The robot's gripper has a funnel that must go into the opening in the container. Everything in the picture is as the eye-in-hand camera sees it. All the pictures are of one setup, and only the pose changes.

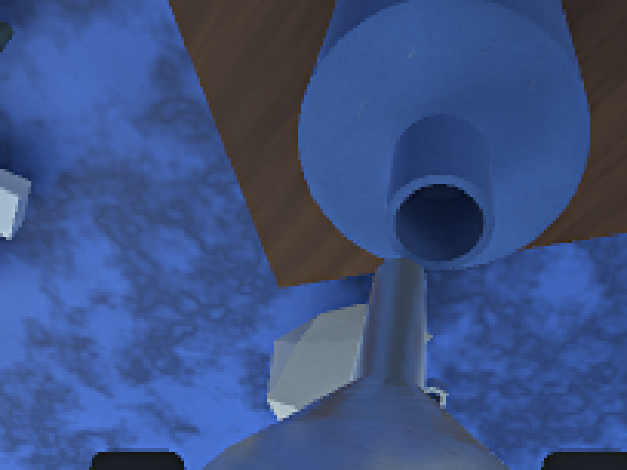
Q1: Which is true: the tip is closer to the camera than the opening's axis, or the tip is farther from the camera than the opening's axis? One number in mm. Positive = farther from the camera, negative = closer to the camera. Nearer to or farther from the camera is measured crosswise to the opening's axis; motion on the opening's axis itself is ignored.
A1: 11.6
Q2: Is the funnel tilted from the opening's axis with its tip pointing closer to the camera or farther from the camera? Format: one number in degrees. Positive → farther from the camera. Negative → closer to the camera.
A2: 1
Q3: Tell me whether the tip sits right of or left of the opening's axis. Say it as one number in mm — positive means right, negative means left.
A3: -7.1
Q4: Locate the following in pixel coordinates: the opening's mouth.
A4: (439, 224)
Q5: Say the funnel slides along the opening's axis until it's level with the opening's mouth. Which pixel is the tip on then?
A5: (401, 271)
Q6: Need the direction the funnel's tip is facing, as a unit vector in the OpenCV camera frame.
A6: [0.10, -0.67, 0.74]

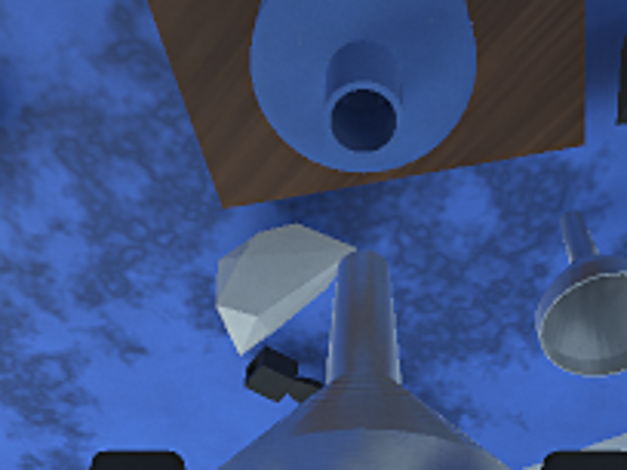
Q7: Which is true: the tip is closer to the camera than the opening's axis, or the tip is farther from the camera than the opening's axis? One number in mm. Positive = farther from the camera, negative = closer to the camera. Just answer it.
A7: 0.0
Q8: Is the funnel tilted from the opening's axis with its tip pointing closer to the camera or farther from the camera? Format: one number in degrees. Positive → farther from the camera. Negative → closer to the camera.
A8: 0
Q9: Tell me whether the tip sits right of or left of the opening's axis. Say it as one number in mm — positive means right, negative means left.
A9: 0.0
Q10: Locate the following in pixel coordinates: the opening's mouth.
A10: (363, 121)
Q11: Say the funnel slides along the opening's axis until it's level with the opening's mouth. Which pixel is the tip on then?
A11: (363, 121)
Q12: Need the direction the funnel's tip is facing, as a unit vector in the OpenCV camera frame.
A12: [0.00, -0.70, 0.72]

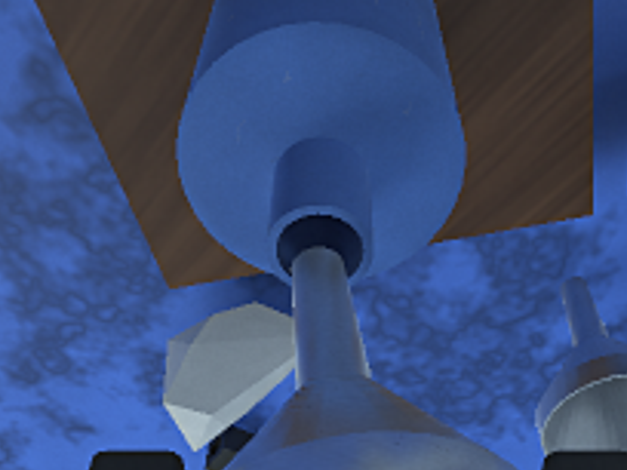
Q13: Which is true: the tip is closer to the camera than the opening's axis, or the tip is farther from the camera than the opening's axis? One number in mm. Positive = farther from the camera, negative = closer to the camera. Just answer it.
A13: 3.2
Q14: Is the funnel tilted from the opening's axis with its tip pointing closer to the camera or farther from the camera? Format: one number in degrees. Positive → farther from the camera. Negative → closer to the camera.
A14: 0
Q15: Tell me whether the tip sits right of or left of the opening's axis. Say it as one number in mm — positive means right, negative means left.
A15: -0.4
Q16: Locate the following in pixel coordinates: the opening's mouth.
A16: (320, 251)
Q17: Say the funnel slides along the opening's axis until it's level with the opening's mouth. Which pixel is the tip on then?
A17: (317, 264)
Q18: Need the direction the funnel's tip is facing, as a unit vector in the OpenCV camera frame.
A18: [-0.13, -0.70, 0.70]

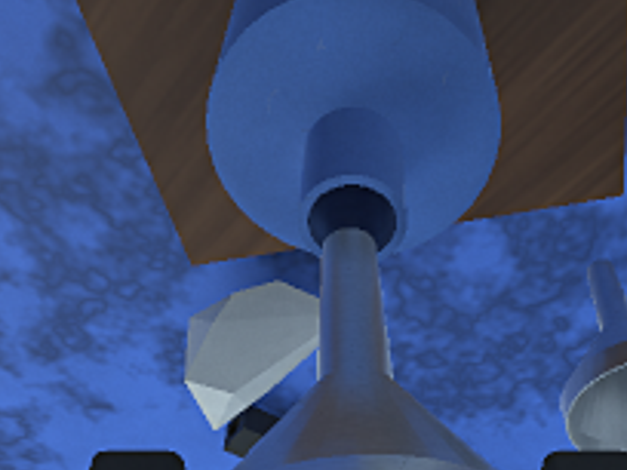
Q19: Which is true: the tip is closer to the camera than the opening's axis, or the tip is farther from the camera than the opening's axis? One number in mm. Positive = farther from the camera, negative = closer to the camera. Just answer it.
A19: 4.4
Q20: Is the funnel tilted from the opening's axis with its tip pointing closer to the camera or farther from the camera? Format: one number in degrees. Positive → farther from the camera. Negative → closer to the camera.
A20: -4
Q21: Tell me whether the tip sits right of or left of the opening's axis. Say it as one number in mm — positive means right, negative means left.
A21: -0.5
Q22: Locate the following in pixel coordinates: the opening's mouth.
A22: (352, 223)
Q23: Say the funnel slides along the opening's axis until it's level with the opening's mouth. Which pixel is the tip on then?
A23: (349, 241)
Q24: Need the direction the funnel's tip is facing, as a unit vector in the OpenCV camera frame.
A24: [-0.04, -0.77, 0.64]

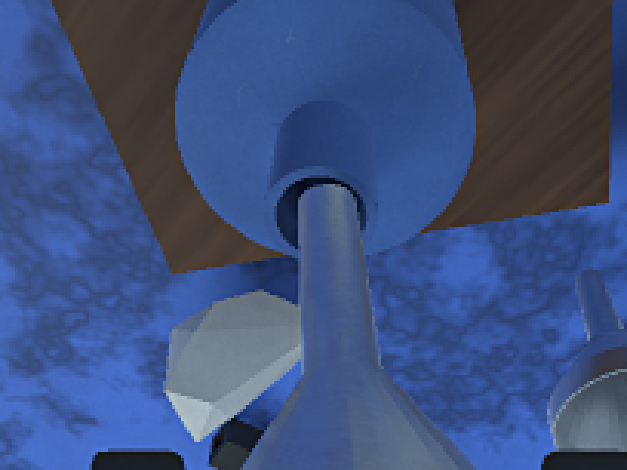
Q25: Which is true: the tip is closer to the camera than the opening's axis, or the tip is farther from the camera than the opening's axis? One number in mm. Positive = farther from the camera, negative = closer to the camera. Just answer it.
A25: -4.2
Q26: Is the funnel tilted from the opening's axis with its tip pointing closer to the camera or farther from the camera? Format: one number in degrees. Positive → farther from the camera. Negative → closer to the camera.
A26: -18
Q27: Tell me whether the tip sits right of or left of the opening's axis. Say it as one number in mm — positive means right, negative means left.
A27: 1.0
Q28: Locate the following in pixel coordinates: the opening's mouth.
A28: (320, 217)
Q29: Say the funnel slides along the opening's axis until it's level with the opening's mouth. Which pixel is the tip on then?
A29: (327, 198)
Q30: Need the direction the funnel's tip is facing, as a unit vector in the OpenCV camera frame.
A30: [-0.09, -0.89, 0.45]

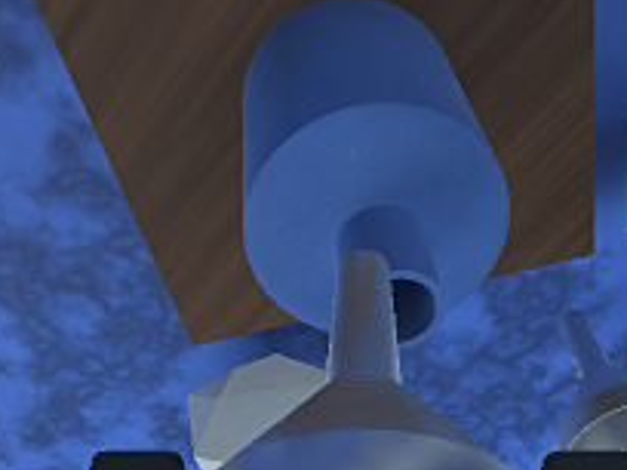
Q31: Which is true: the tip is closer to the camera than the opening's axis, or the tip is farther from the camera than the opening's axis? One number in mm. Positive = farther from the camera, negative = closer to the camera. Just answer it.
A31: -13.8
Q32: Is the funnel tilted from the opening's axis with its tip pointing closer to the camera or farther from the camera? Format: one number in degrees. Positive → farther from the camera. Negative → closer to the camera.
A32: 0
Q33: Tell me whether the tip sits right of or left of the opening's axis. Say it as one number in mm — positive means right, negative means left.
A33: -5.1
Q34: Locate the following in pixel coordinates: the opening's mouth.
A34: (396, 312)
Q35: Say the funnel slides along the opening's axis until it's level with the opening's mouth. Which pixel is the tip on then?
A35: (362, 266)
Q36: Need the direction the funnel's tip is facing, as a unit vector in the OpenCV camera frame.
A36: [0.00, -0.70, 0.72]

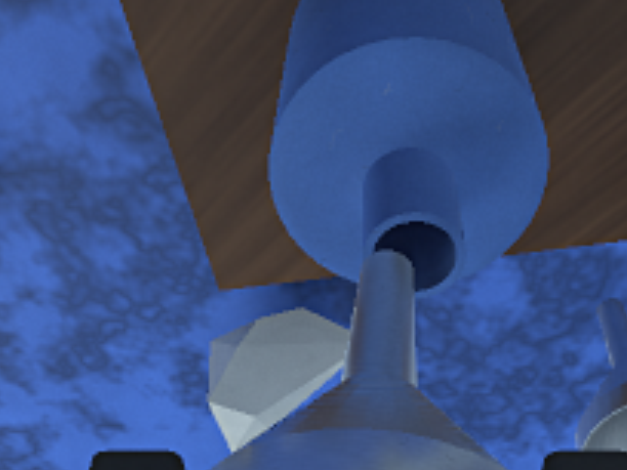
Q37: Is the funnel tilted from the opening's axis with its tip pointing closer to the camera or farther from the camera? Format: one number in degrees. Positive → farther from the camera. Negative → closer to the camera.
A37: 0
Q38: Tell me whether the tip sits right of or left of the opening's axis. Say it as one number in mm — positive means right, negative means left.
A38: -5.8
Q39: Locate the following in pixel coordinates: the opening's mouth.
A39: (414, 257)
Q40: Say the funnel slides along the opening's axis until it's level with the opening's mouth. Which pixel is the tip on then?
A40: (386, 258)
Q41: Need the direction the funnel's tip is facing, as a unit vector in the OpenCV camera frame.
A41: [0.07, -0.70, 0.72]

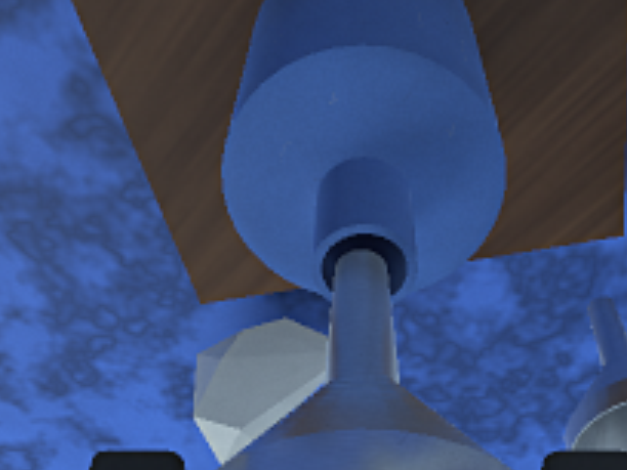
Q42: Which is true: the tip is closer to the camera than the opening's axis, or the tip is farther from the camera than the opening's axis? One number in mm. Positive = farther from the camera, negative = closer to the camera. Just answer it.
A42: 0.3
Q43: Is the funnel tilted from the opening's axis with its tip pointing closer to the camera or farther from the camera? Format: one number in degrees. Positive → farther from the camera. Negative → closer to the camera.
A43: 0
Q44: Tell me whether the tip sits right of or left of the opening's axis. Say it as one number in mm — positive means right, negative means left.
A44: -0.7
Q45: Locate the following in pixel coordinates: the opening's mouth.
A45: (364, 270)
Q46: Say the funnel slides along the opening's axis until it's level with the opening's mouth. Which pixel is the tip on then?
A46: (361, 271)
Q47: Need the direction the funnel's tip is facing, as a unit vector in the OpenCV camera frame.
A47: [-0.01, -0.70, 0.72]
